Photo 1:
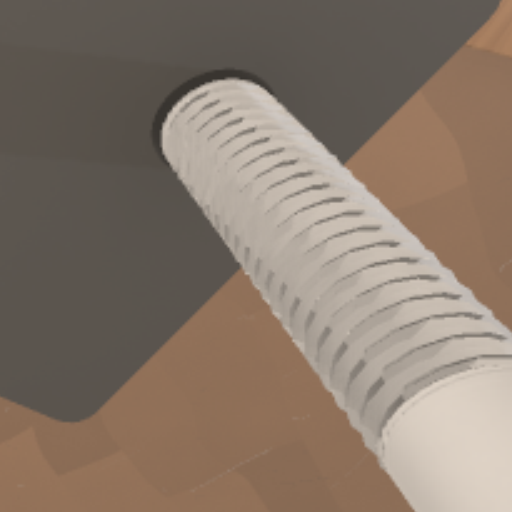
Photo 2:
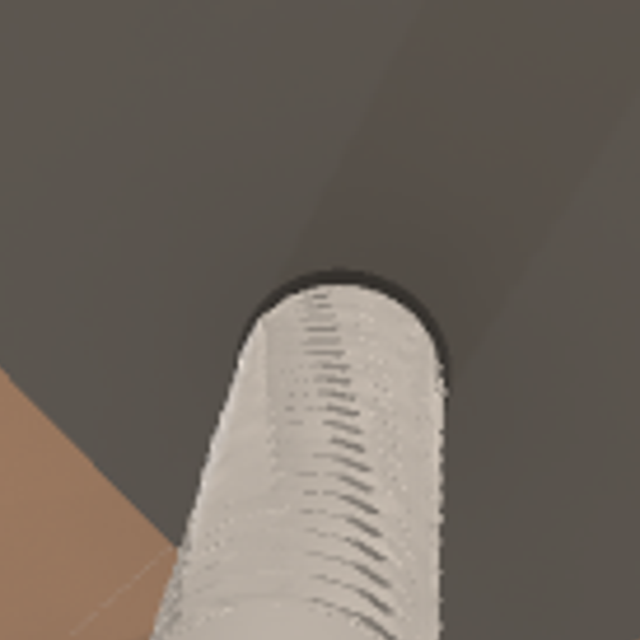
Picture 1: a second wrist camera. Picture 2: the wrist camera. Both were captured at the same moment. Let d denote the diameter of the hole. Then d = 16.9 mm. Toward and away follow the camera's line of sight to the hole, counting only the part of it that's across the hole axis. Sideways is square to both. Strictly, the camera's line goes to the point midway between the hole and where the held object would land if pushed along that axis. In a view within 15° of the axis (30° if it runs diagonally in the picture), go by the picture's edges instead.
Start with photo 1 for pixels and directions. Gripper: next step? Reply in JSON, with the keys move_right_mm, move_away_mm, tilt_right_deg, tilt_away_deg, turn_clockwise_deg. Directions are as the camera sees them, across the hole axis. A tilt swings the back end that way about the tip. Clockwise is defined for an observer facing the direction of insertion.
{"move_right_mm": 0.0, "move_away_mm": 0.0, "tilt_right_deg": 0, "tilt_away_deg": 0, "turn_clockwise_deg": 0}
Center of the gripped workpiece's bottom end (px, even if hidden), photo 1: (217, 127)
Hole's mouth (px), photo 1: (214, 124)
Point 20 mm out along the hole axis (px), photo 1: (286, 209)
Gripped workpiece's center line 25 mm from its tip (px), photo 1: (312, 241)
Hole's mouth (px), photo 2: (343, 374)
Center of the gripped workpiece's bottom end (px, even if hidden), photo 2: (342, 378)
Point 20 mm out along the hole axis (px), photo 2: (325, 477)
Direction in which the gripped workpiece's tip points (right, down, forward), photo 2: [0.00, -0.45, 0.89]
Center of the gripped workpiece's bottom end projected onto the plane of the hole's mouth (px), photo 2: (343, 374)
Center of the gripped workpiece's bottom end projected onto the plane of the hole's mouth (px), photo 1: (214, 124)
